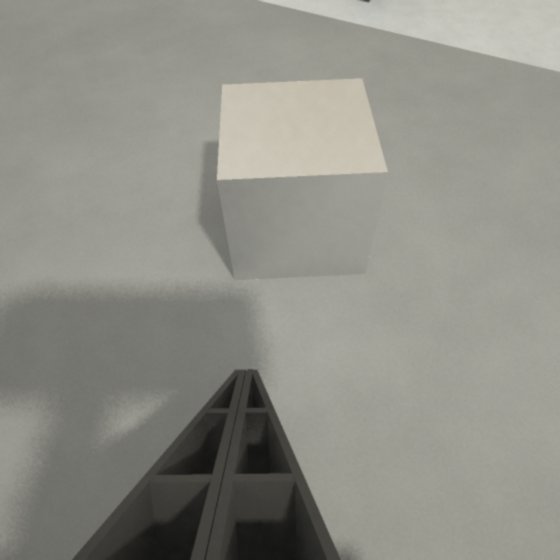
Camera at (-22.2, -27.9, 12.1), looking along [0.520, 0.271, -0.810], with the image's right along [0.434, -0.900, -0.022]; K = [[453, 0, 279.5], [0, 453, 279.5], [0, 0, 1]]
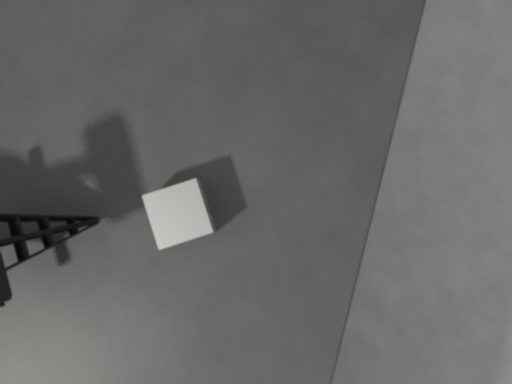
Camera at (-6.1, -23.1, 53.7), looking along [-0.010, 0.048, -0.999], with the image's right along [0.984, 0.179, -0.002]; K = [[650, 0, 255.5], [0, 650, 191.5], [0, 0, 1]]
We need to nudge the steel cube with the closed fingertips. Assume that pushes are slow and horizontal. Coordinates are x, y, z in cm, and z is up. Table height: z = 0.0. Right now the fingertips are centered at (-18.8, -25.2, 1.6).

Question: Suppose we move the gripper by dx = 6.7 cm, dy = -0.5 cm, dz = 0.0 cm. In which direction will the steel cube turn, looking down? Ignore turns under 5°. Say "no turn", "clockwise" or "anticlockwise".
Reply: anticlockwise

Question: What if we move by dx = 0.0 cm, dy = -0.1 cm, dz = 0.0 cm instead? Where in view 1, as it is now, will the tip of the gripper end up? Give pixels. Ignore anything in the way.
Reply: (249, 392)
